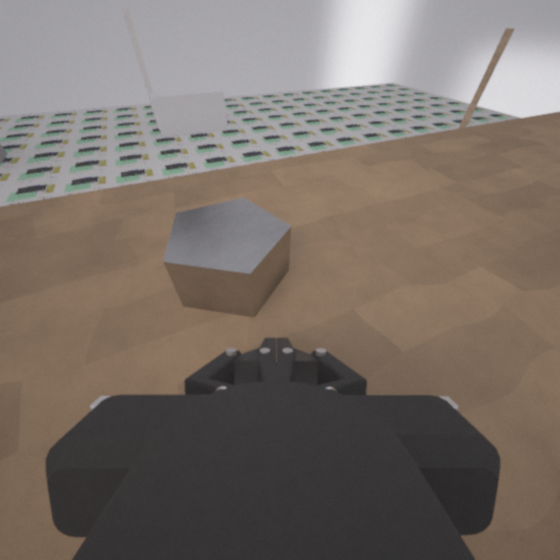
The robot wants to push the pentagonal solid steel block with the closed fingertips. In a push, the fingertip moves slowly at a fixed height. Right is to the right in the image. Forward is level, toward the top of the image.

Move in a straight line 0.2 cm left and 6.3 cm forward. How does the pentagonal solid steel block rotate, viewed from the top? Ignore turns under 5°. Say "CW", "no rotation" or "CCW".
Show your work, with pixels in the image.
The push goes from [276, 348] to [273, 267].
In the image, it goes mostly up.
The center of mass is at [230, 255]. Projected to the push's height, it's at [231, 261].
The push's line passes right of the center of mass.
Pushing up, right of the center of mass, turns it counterclockwise.
Answer: CCW

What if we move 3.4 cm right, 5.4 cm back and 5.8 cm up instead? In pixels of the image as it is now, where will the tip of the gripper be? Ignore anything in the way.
[419, 440]

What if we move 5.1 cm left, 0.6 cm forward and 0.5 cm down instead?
[187, 343]

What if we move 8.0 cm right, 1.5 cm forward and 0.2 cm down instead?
[411, 327]

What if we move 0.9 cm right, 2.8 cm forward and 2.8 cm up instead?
[294, 276]

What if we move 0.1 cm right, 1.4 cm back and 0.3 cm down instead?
[278, 376]

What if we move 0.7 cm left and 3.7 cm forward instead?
[266, 296]

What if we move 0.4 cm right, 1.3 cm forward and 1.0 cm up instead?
[283, 317]
